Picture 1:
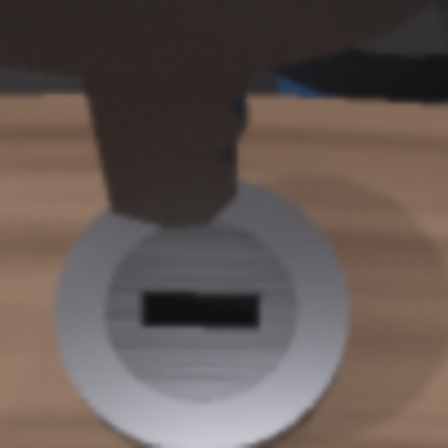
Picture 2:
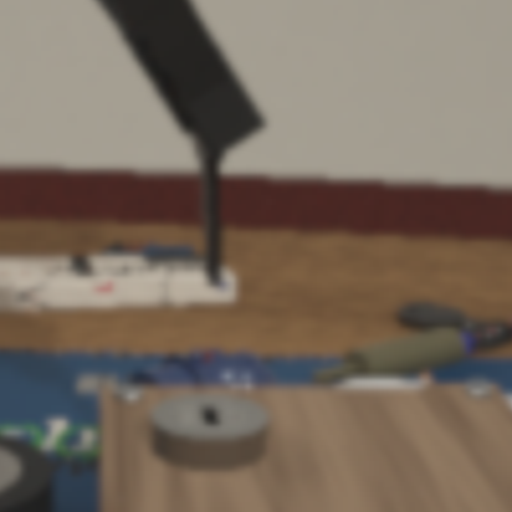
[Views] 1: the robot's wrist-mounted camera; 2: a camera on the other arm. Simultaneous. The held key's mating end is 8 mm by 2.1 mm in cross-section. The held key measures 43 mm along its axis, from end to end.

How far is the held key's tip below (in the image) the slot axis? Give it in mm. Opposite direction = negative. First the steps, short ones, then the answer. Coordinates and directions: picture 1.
Tip at (185, 210), slot at (200, 310)
Gap along the axis ≈ 24.9 mm
Pushed straight in, it lands at (200, 308)
Its miss has a component of 2.1 px up in the image
Scale that way ≈ 12.99 px/mm
Offset = 2.1 / 12.99 = 0.2 mm
Final answer: -0.2
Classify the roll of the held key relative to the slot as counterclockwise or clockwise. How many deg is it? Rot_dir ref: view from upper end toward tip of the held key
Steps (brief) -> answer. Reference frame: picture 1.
Across its tip, its midline runs from (163, 211) to (206, 209)
Matched to the slot, that would run from (163, 209) to (206, 210)
So it's rolled about 4° counterclockwise
Final answer: 4 degrees counterclockwise
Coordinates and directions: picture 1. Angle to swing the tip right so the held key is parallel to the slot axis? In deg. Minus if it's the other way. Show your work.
Tip at (185, 210)
20 mm back along its center line: (173, 60)
If it were straight, that would be at (164, 84)
The difference has a component of 9.3 px right
At about 22.67 px/mm, that's 9.3 / 22.67 = 0.4 mm
Its upper end leans asin(0.4 / 20) = 1° that way, so its tip points left
Final answer: +1
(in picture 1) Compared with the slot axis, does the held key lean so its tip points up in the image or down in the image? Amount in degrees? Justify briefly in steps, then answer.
Tip at (185, 210)
20 mm back along its center line: (173, 60)
If it were straight, that would be at (164, 84)
The difference has a component of 24.5 px up in the image
At about 19.74 px/mm, that's 24.5 / 19.74 = 1.2 mm
Its upper end leans asin(1.2 / 20) = 3° that way, so its tip points down in the image
Final answer: 3 degrees down
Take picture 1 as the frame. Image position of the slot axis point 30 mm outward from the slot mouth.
(180, 186)
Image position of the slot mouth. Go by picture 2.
(210, 415)
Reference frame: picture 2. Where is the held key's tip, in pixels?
(213, 284)
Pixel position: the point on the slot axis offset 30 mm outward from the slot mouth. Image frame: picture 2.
(215, 256)
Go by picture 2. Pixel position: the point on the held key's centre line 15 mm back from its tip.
(210, 200)
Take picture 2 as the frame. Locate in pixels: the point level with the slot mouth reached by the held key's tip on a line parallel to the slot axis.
(209, 415)
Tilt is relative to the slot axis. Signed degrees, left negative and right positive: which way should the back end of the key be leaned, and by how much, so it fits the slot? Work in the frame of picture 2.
+4°
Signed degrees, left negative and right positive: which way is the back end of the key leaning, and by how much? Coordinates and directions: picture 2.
-4°
